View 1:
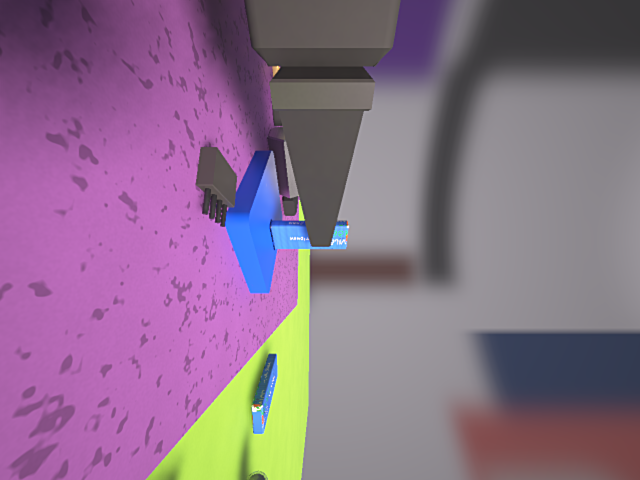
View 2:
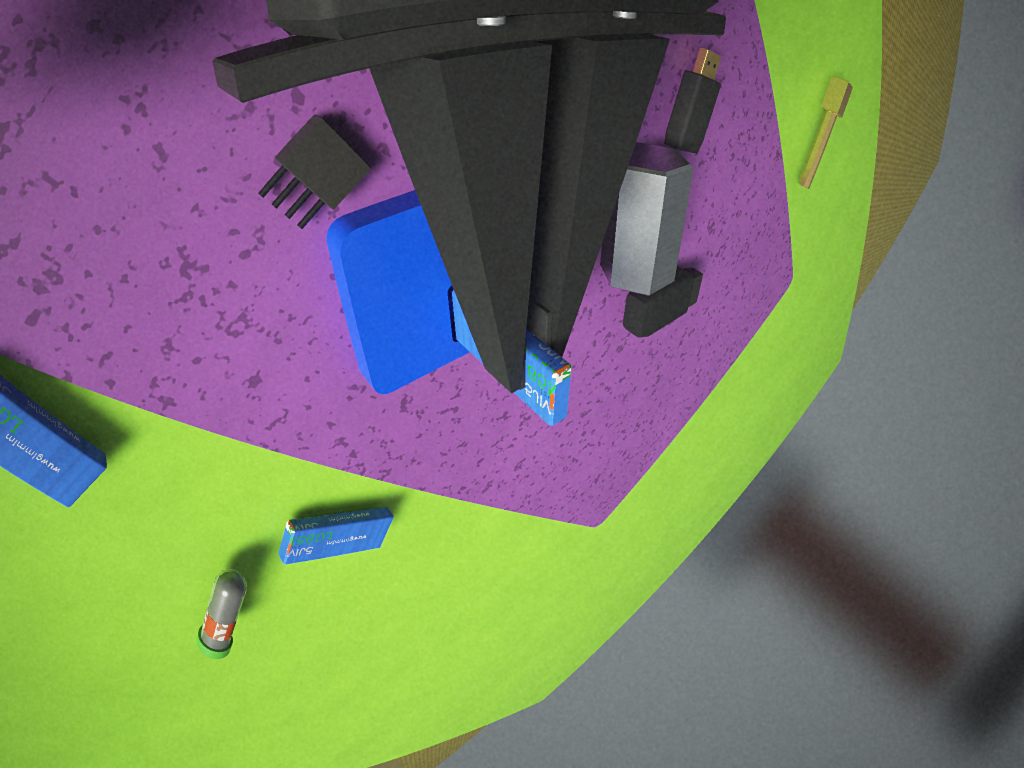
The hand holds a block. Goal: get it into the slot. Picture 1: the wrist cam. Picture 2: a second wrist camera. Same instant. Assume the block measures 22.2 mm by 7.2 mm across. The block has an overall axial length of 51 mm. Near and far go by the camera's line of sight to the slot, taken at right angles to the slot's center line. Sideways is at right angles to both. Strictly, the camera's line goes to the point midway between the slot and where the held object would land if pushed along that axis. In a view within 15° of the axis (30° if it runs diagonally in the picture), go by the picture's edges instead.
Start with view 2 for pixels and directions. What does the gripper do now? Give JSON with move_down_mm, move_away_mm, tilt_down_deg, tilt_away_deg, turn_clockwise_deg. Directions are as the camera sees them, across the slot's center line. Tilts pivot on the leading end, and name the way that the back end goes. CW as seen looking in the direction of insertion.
{"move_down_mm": 0.0, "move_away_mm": 0.0, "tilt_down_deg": 0, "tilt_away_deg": 0, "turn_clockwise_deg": 0}
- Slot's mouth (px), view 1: (272, 235)
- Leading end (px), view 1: (273, 235)
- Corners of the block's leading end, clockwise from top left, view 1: (271, 221), (275, 242), (274, 248), (270, 226)
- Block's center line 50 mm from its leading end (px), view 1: (345, 235)
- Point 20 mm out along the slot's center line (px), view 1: (301, 235)
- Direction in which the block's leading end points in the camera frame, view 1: [-1.00, 0.00, 0.00]
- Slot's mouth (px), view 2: (461, 311)
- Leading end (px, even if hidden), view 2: (461, 311)
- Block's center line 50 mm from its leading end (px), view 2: (559, 395)
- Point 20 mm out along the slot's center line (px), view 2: (496, 341)
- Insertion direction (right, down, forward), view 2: [-0.62, -0.55, 0.56]
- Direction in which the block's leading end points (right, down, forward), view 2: [-0.62, -0.55, 0.56]
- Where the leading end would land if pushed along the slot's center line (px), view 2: (461, 311)
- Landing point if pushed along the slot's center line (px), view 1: (272, 235)

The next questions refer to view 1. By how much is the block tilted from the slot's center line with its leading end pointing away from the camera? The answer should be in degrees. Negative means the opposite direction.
0
